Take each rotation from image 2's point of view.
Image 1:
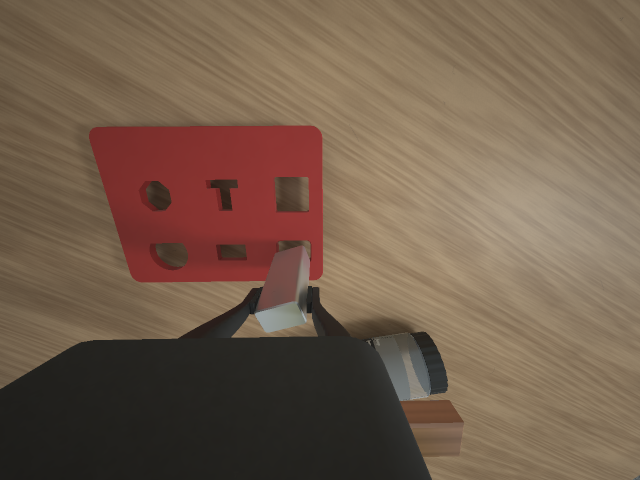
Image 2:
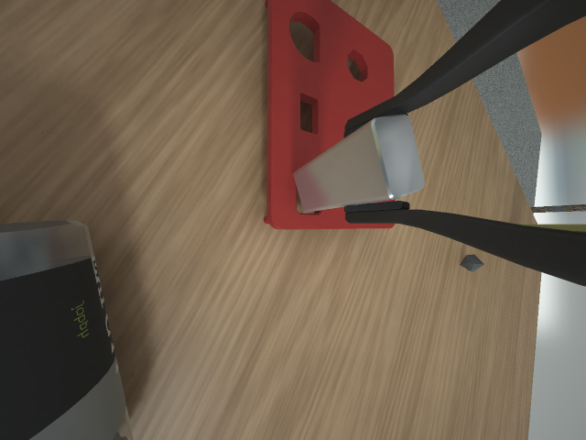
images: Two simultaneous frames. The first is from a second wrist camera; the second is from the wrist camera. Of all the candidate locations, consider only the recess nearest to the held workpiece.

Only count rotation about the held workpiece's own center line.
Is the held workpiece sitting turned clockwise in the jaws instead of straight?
no
